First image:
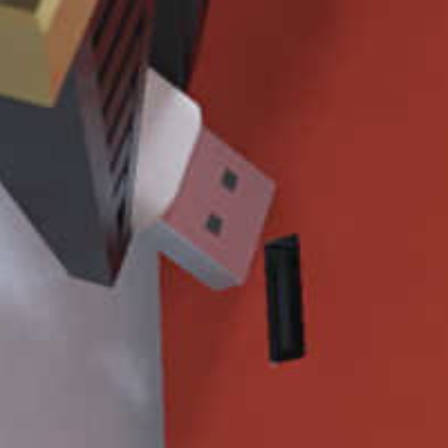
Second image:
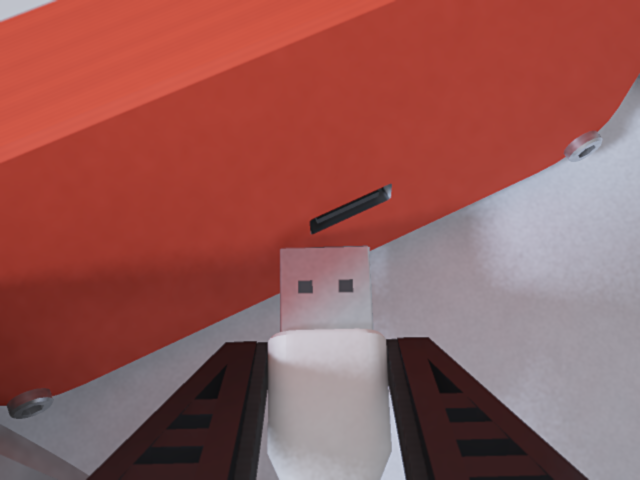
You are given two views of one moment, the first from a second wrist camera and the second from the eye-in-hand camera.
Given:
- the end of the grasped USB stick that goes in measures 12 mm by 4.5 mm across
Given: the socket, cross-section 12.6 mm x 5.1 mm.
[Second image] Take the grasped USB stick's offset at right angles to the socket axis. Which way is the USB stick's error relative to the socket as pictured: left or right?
Left
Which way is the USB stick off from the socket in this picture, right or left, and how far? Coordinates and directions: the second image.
Left, 6 mm
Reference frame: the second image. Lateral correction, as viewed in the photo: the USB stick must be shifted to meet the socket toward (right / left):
Right
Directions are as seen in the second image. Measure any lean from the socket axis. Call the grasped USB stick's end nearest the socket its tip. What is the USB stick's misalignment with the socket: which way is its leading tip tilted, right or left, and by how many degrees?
Right, 24 degrees
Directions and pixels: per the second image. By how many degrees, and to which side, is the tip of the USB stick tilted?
24° to the right
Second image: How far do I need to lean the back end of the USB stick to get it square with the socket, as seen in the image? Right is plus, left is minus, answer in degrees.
24°
